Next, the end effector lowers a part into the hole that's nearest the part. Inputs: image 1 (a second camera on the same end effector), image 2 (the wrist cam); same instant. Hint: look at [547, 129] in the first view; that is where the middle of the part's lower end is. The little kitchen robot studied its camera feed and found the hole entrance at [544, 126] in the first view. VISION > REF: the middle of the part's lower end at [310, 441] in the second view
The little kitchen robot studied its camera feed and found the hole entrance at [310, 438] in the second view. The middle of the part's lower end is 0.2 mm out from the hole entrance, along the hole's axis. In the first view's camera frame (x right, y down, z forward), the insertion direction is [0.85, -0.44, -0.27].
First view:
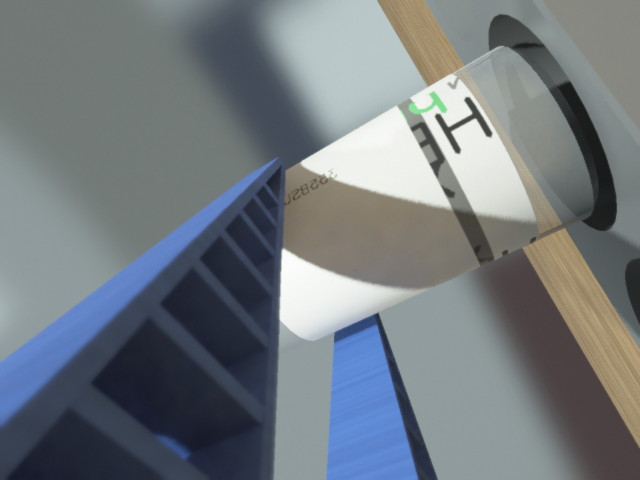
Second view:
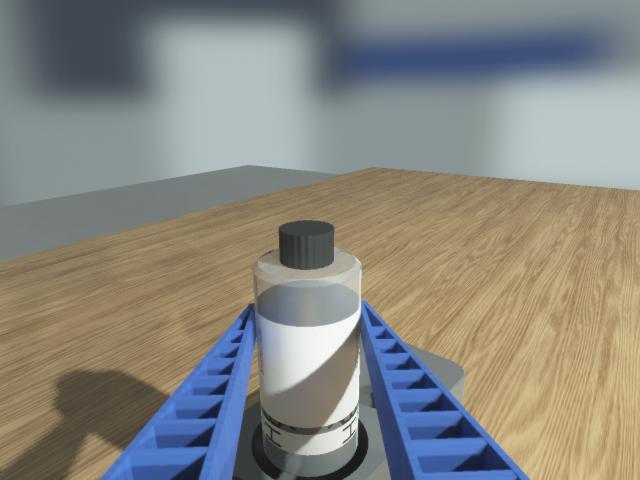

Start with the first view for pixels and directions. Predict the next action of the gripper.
It's lined up and straight, so guide it straight in.

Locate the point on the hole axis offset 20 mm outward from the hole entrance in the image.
[454, 173]

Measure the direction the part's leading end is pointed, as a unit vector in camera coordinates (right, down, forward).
[0.85, -0.45, -0.27]

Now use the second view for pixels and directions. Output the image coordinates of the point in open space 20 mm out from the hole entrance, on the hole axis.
[309, 398]

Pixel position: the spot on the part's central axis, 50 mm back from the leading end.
[308, 334]

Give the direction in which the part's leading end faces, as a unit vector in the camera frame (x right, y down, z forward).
[0.01, 0.95, 0.31]

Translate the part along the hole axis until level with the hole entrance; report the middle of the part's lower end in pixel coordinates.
[310, 442]

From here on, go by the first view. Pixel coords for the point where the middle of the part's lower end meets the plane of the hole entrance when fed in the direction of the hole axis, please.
[548, 128]
